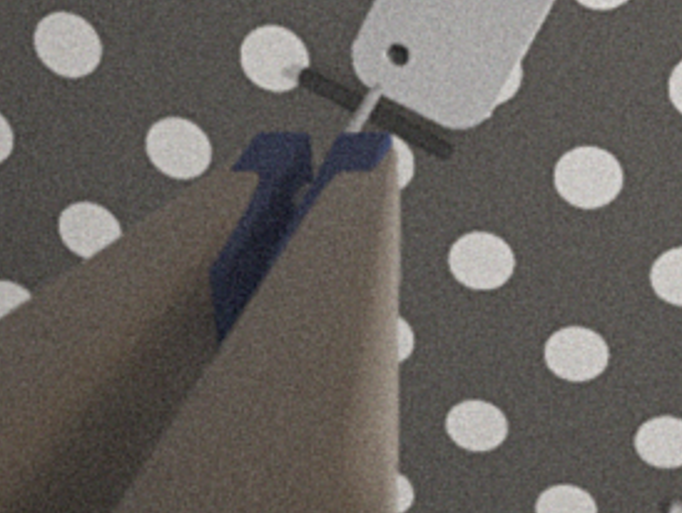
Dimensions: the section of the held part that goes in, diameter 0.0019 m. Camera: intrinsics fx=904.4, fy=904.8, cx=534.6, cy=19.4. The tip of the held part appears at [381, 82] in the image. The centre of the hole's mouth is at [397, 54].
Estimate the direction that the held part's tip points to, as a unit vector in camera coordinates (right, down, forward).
[0.07, -0.30, 0.95]
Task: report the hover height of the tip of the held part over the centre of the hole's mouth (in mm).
6
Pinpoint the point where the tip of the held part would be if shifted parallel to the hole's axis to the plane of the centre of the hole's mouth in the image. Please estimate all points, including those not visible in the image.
[389, 70]
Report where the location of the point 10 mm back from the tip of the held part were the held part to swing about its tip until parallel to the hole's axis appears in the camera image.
[367, 104]
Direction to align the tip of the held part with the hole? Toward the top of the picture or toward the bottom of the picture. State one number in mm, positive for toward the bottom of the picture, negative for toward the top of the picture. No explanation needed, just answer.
-3
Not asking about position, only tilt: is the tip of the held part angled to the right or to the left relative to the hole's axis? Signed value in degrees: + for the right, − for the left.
0
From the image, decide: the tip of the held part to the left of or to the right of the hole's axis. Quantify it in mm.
2 mm left
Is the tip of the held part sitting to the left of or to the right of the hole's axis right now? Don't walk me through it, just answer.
Left
